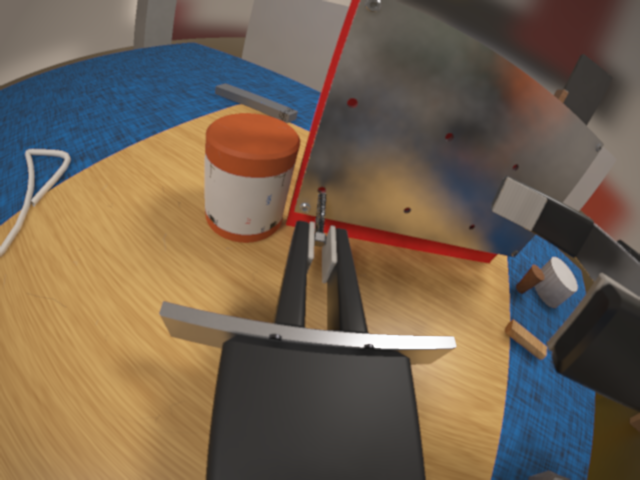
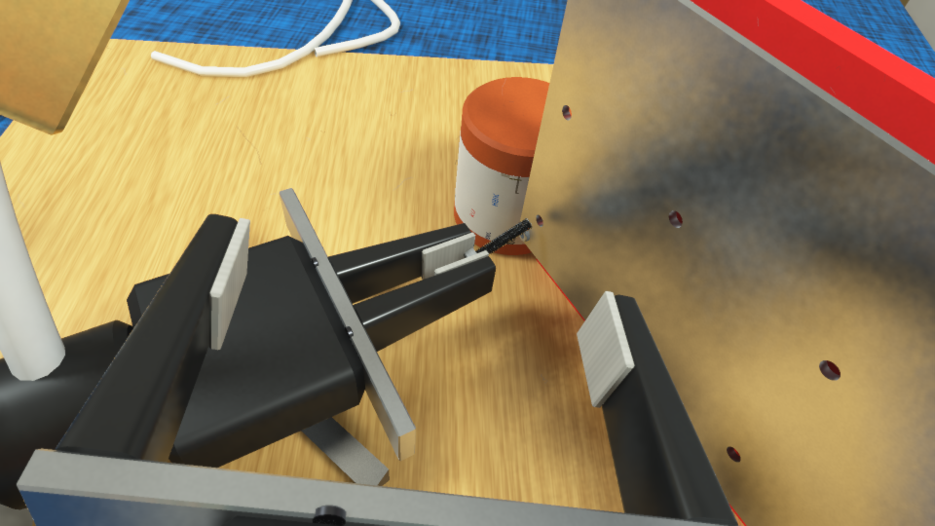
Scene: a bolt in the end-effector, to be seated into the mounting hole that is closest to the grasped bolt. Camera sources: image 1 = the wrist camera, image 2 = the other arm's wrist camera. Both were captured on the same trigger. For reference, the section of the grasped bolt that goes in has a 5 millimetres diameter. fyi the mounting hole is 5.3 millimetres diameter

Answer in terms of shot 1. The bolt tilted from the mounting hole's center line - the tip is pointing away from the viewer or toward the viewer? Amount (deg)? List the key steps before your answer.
Tip at (322,194)
20 mm back along its center line: (319,226)
If it were straight, that would be at (322,218)
The difference has a component of 9.3 px away from the viewer
At about 1.43 px/mm, that's 9.3 / 1.43 = 6.5 mm
Its rear end leans asin(6.5 / 20) = 19° that way, so its tip points toward the viewer
So: toward, 19°

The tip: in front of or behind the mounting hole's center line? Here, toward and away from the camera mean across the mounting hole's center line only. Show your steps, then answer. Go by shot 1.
Shot 1: tip at (322,194), mounting hole at (321,190)
Shot 2: tip at (529,222), mounting hole at (539,220)
Let g be the gap along the axis, d the offset away from shot 1's camera, and s the offset to the right in shot 1
s ≈ 0.3 mm
In shot 1 it looks 2.3 mm out along the axis: 0.59 g + 0.8 d = 2.3
In shot 2 it looks 4.3 mm out along the axis: 0.87 g + 0.31 d - 0.37 s = 4.3
Solving: g = 5.5 mm, d = -1.2 mm
So: in front
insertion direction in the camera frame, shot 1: [-0.02, -0.69, 0.72]
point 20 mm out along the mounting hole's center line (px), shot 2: (498,236)
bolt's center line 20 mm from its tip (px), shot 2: (488,249)
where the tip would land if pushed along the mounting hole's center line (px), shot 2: (540,218)
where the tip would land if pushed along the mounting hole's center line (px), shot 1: (322,188)
